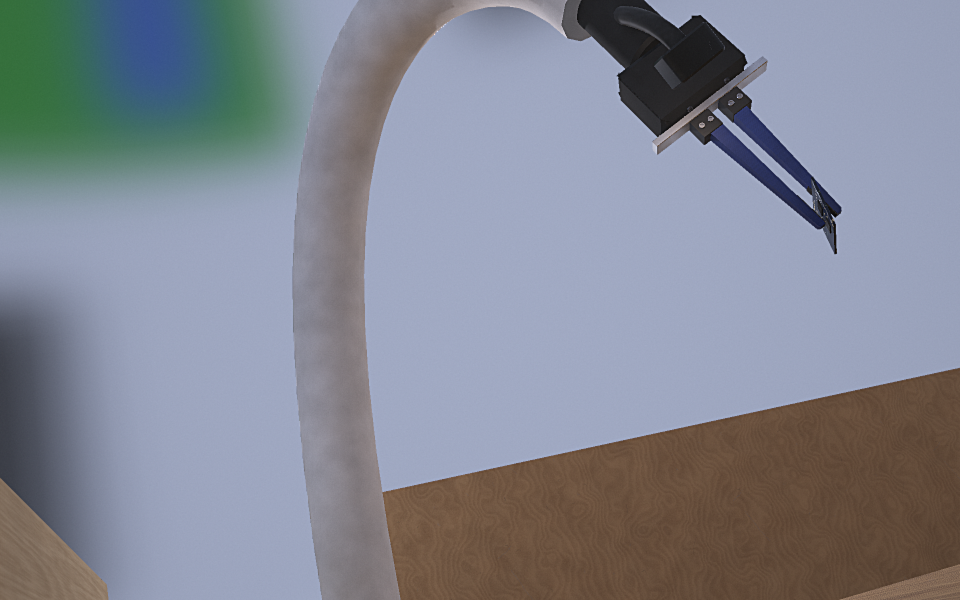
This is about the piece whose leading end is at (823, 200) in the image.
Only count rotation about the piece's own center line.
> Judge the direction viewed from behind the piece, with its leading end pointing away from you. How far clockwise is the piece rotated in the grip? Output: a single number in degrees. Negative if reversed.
-22
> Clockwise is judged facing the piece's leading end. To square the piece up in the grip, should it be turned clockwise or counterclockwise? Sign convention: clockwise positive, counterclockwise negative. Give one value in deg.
-22
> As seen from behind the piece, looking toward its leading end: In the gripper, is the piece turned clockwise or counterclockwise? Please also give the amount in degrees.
22° counterclockwise
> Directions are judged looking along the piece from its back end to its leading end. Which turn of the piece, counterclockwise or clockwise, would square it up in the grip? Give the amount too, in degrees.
22° clockwise
